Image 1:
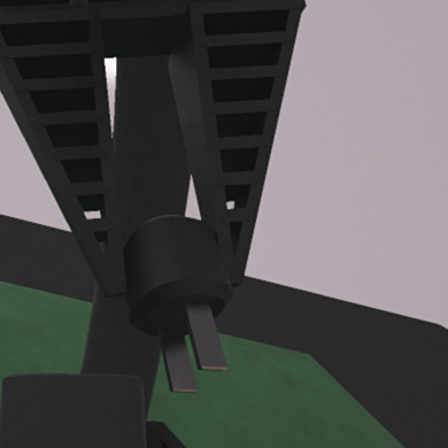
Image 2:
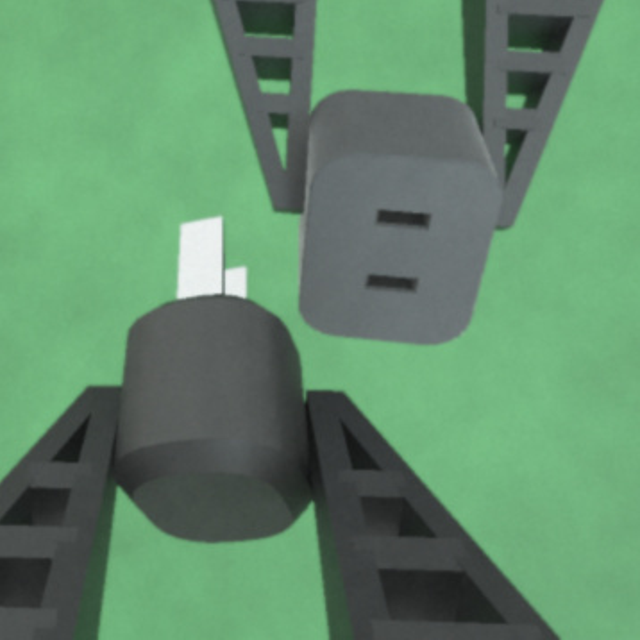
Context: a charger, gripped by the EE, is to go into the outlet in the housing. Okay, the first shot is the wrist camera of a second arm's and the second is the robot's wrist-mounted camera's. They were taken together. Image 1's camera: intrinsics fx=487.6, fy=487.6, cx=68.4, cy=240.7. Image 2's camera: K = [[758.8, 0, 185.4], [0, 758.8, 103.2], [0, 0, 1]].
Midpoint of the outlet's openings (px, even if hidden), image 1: x=70, y=387
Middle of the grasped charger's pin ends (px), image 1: x=198, y=381
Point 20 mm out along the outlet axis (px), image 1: x=71, y=298
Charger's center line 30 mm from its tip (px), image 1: x=169, y=267
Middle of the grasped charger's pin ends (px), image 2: x=215, y=247
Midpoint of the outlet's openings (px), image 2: x=396, y=252
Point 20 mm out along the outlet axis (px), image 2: x=413, y=354
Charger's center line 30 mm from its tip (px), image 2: x=214, y=438
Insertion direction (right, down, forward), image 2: [0.13, -0.49, 0.86]
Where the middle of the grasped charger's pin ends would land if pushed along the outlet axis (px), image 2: x=216, y=240
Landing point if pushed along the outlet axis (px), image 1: x=198, y=389

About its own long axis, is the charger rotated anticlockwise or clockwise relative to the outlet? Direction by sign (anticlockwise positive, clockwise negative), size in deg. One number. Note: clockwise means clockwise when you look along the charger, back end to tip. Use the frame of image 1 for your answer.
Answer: 18

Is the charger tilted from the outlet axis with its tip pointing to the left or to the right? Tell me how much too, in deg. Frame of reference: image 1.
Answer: Right, 7°

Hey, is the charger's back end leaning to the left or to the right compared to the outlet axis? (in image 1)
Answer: Left

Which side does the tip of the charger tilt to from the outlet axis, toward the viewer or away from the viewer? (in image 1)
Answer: Toward

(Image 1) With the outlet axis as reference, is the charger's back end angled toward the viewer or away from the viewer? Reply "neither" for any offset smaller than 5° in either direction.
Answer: Away

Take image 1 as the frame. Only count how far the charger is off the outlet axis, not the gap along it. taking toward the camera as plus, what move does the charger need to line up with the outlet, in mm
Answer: +4.1 mm

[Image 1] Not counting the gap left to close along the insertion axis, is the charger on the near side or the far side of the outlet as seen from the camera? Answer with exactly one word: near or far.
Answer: far

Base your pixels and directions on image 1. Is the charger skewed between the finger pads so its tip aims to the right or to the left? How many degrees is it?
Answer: 0°

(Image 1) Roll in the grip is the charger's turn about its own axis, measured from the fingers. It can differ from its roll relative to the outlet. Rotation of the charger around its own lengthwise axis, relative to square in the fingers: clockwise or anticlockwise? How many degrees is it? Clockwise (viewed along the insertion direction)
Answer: Anticlockwise, 18°

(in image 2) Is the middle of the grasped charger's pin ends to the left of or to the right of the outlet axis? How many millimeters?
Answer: Left, 27.5 mm

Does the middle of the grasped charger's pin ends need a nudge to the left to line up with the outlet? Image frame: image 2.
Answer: No

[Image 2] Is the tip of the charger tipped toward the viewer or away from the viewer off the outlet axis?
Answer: Toward

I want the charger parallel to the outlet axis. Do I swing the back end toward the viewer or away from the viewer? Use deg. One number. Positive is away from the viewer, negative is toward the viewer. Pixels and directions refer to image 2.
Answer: -12

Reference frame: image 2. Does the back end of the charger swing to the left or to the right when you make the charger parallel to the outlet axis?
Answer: Left

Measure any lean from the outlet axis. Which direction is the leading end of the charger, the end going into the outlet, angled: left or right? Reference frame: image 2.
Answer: left
